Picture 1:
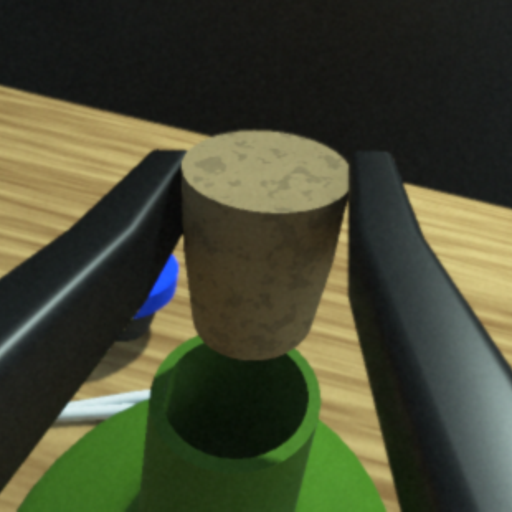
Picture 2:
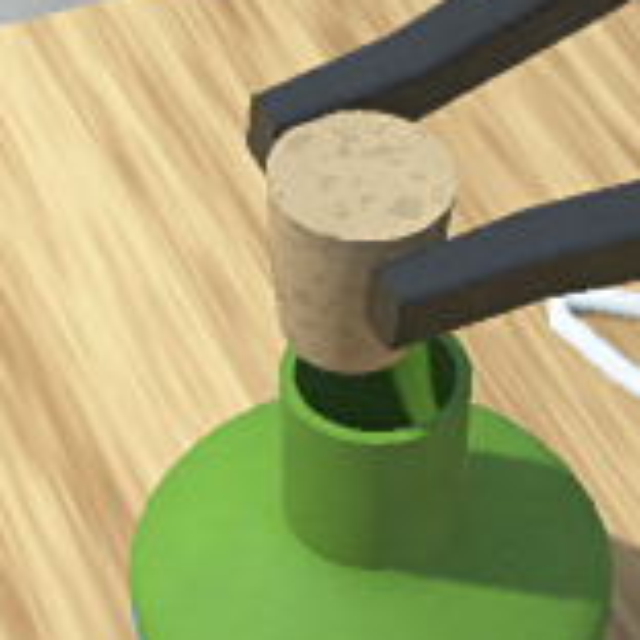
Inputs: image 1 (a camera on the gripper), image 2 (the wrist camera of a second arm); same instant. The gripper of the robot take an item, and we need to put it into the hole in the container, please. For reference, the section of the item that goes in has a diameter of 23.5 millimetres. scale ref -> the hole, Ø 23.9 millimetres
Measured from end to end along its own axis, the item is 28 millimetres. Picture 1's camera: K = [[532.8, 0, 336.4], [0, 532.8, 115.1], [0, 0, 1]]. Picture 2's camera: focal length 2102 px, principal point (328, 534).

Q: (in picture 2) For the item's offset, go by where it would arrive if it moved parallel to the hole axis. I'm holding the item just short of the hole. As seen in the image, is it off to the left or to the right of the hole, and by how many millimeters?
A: To the left, 3.8 mm

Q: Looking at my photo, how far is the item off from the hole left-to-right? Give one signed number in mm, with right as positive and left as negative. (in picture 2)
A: -3.8 mm

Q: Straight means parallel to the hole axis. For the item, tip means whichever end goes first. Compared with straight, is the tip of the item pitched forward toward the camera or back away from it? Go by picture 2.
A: The tip is pitched back away from the camera.

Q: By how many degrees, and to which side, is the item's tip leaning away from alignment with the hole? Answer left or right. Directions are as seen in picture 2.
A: 3 degrees, left

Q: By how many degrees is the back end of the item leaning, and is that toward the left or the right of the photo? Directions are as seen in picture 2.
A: 3°, toward the right.

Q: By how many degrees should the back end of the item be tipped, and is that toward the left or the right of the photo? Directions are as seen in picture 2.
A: 3°, toward the left.

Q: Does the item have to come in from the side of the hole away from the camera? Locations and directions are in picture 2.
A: No

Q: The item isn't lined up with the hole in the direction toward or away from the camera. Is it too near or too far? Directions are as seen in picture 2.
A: Too near

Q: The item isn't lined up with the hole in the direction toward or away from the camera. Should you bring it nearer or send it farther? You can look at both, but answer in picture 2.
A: Farther
